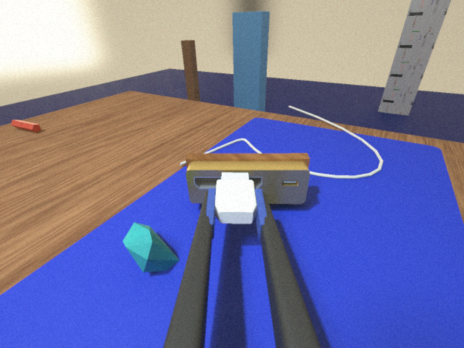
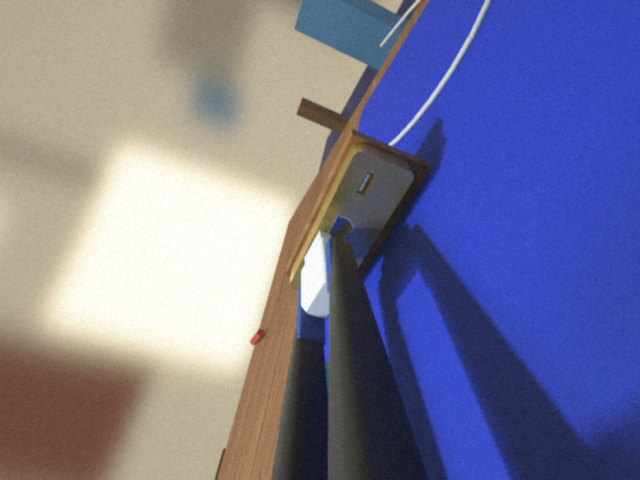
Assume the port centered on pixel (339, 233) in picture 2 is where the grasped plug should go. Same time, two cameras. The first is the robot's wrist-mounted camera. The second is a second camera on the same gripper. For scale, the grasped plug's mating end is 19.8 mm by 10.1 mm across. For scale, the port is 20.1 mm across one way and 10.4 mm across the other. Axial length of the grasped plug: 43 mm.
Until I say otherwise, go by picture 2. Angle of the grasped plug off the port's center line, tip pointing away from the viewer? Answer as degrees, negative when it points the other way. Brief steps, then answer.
If it were straight, the grasped plug would be seen about 36° from end-on
It's seen about 35° from end-on
Its back end leans 36 - 35 = 1° toward the viewer, so its tip points away from the viewer
=> 1
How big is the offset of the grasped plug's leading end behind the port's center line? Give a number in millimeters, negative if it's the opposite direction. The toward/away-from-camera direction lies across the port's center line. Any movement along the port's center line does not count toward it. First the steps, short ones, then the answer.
Picture 2: tip at (320, 247), port at (339, 233)
Picture 1: tip at (234, 178), port at (248, 183)
Let g be the gap along the axis, d the offset away from picture 2's camera, and s the offset to the right in picture 2
s ≈ -10.6 mm
In picture 2 it looks 6.8 mm out along the axis: 0.56 g + 0.83 d + 0.04 s = 6.8
In picture 1 it looks -10.5 mm across the axis (right is positive): -0.92 d + 0.39 s = -10.5
Solving: g = 2.6 mm, d = 6.9 mm
=> 6.9
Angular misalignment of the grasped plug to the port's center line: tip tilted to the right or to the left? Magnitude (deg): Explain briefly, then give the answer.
Tip at (320, 247)
30 mm back along its center line: (323, 282)
If it were straight, that would be at (320, 283)
The difference has a component of 3.4 px to the right
At about 2.06 px/mm, that's 3.4 / 2.06 = 1.7 mm
Its back end leans asin(1.7 / 30) = 3° that way, so its tip points to the left
=> 3° left
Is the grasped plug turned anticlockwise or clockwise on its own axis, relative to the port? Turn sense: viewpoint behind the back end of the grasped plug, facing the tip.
Clockwise
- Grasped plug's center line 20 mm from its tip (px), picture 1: (235, 194)
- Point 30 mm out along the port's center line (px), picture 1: (249, 208)
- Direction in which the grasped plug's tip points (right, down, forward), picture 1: [-0.01, -0.57, 0.82]
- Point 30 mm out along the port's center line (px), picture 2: (341, 268)
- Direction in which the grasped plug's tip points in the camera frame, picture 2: [-0.05, -0.55, 0.83]
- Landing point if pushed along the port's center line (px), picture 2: (320, 244)
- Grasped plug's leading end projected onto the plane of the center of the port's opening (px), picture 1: (234, 176)
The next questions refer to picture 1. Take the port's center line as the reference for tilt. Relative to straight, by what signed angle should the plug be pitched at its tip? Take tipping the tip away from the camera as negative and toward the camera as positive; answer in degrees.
-2°
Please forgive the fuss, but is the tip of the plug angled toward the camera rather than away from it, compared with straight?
Yes
